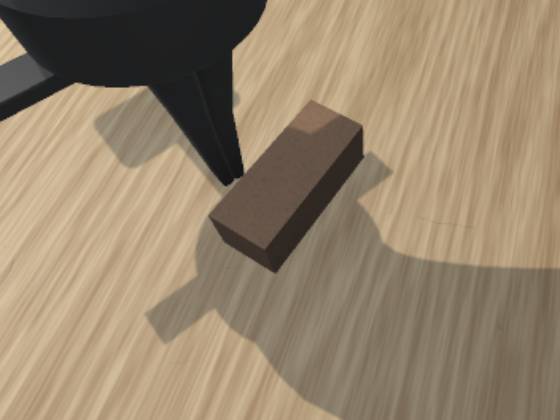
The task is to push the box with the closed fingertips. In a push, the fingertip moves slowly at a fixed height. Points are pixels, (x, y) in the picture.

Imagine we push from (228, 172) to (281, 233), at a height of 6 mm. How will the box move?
It slides, and turns counterclockwise by about 40° (seen from above).
